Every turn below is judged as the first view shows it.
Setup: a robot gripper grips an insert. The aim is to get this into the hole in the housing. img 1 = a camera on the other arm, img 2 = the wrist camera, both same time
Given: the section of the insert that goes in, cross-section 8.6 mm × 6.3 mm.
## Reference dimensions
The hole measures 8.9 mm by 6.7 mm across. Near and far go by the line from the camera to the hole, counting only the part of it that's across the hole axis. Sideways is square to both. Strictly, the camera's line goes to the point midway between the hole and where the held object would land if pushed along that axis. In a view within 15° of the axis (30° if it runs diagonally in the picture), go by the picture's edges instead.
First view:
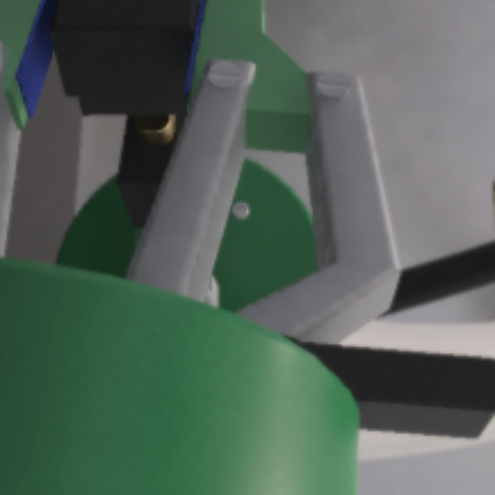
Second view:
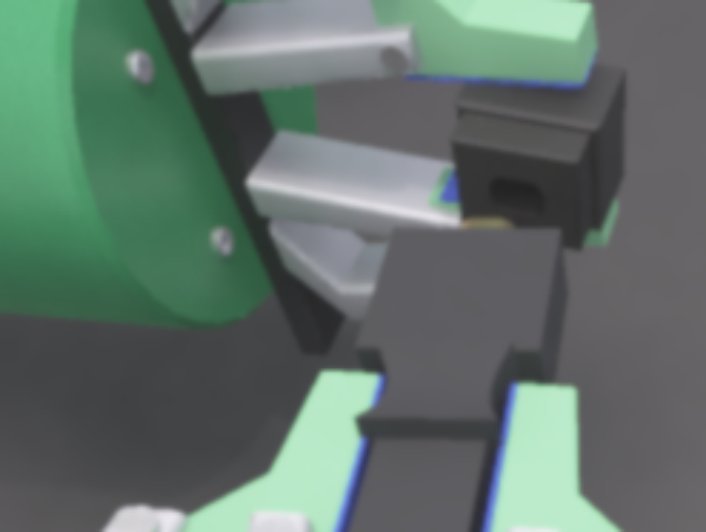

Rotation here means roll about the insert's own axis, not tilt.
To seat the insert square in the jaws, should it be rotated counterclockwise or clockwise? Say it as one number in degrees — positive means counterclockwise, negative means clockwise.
4
